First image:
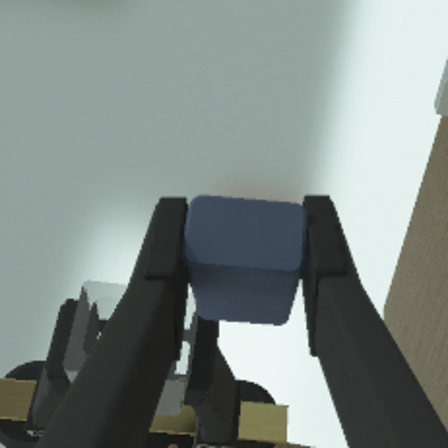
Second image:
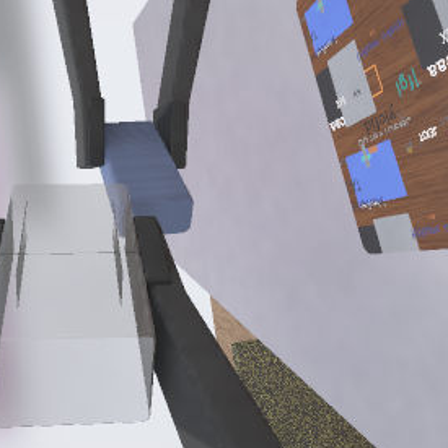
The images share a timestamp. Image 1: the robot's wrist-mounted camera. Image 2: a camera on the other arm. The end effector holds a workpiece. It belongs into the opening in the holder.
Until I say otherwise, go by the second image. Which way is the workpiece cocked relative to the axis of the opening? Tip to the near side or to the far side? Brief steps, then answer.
Tip at (156, 219)
50 mm back along its center line: (125, 140)
If it were straight, that would be at (138, 149)
The difference has a component of 11.5 px to the near side
At about 2.21 px/mm, that's 11.5 / 2.21 = 5.2 mm
Its rear end leans asin(5.2 / 50) = 6° that way, so its tip points to the far side
Answer: Far side
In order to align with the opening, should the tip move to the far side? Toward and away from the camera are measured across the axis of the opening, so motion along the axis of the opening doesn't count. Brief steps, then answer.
The second image: tip at (156, 219), opening at (69, 219)
The first image: tip at (245, 294), opening at (134, 329)
Let g be the gap along the axis, d the offset away from the second image's camera, and s the offset to the right in the second image
s ≈ 26.3 mm
In the second image it looks -0.3 mm out along the axis: 0.55 g - 0.82 d + 0.12 s = -0.3
In the first image it looks 5.0 mm out along the axis: 0.25 g + 0.9 d - 0.37 s = 5.0
Solving: g = 12.8 mm, d = 12.8 mm
Answer: No
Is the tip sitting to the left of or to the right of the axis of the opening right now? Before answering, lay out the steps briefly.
Tip at (156, 219), opening at (69, 219)
Gap along the axis ≈ 12.7 mm
Pushed straight in, it lands at (163, 243)
Its miss has a component of 89.1 px right
Scale that way ≈ 3.39 px/mm
Offset = 89.1 / 3.39 = 26.3 mm
Answer: Right
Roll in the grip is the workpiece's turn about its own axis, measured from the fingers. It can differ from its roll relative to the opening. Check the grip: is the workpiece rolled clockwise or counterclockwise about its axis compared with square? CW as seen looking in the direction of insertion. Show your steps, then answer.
Across its tip, its midline runs from (122, 222) to (190, 216)
Square in the fingers, that would run from (122, 219) to (190, 219)
So it's rolled about 6° clockwise
Answer: Clockwise
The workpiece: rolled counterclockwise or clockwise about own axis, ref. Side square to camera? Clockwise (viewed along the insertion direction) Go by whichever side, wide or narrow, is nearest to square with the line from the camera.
Counterclockwise
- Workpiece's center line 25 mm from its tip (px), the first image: (245, 269)
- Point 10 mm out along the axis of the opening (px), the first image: (134, 319)
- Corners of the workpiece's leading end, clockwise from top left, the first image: (206, 265), (289, 272), (285, 323), (200, 316)
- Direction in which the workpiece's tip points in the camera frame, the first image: [-0.06, 0.52, 0.85]
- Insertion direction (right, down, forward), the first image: [-0.18, 0.57, 0.80]
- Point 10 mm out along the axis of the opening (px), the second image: (69, 200)
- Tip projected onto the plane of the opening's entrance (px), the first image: (240, 308)
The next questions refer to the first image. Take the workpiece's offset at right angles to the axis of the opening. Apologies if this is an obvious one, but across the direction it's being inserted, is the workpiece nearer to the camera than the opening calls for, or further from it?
further
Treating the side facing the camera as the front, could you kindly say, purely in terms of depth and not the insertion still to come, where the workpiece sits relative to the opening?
Behind it
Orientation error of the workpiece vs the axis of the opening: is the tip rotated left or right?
Right
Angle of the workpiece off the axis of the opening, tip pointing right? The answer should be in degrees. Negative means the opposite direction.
6
